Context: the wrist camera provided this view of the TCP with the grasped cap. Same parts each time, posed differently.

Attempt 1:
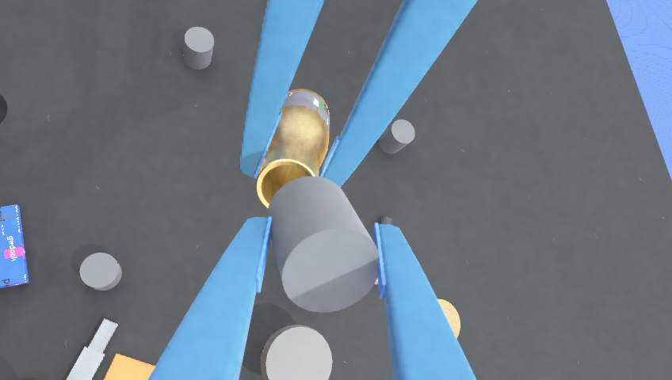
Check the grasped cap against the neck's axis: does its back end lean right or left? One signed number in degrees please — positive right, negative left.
14.0

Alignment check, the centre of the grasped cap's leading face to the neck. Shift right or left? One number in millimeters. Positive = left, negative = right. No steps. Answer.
7.7

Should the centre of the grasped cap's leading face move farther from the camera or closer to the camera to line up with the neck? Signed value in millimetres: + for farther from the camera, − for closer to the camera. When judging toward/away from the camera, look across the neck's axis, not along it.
-1.6

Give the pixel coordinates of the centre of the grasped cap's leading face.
(308, 213)

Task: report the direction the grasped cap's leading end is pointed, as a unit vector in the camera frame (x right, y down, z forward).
[-0.24, -0.43, 0.87]

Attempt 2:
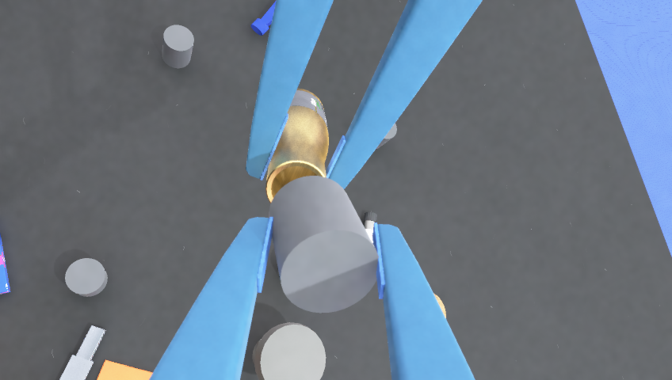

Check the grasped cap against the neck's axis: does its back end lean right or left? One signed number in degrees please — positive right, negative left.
8.6

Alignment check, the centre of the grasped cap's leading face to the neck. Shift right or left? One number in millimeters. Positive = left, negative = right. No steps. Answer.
4.0

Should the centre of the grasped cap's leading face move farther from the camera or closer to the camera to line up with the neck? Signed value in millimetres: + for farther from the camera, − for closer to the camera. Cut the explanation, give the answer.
-1.7

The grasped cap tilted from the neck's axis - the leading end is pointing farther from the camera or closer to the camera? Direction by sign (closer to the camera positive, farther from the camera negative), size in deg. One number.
1.3

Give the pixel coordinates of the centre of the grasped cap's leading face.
(309, 212)

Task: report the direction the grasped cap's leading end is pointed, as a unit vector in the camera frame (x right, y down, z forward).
[-0.21, -0.45, 0.87]

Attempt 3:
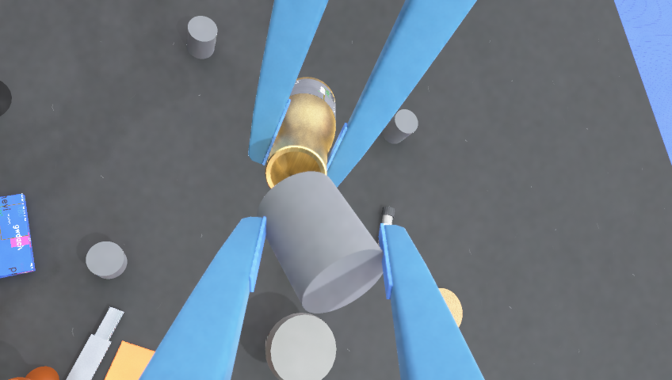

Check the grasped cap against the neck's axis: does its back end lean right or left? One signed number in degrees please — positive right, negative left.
31.3

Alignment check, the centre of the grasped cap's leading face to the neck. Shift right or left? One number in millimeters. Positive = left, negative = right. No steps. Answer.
1.5

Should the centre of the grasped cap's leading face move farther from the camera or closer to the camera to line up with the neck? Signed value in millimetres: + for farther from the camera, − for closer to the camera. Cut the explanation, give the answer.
-1.7

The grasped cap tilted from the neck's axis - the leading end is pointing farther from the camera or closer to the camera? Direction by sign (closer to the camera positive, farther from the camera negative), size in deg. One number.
16.4

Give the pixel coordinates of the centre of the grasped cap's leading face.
(296, 203)

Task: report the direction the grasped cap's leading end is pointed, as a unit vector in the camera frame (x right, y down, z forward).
[-0.47, -0.66, 0.59]
